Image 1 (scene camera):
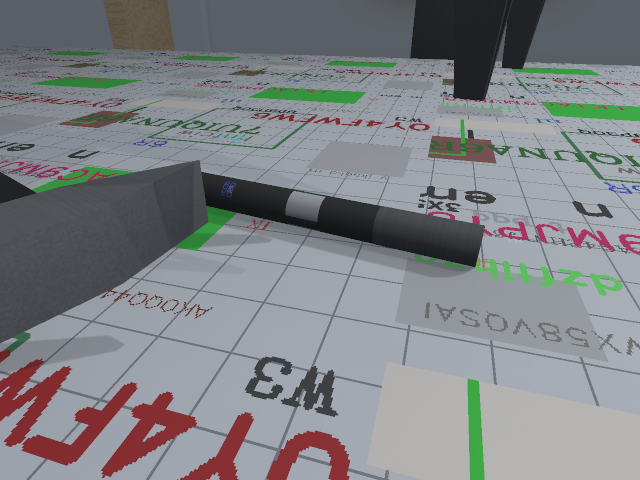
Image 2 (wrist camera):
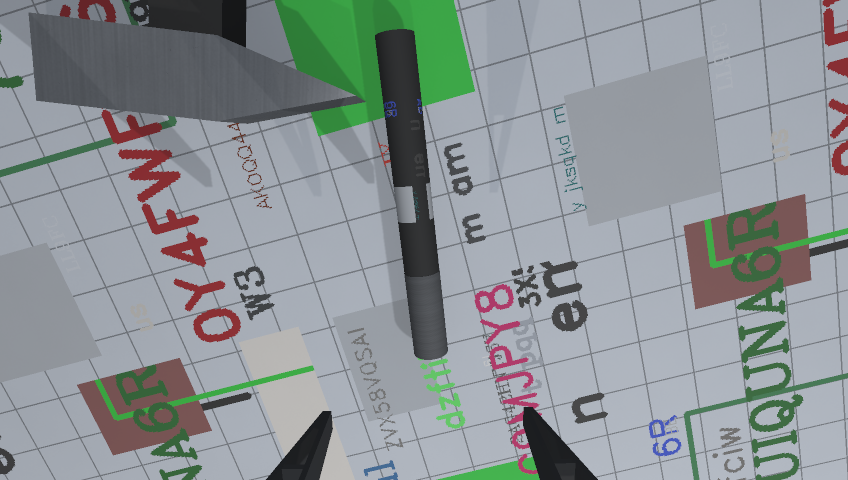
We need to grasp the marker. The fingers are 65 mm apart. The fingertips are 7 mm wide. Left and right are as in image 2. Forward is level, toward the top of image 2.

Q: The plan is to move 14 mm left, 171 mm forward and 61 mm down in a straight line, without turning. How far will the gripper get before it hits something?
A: About 110 mm
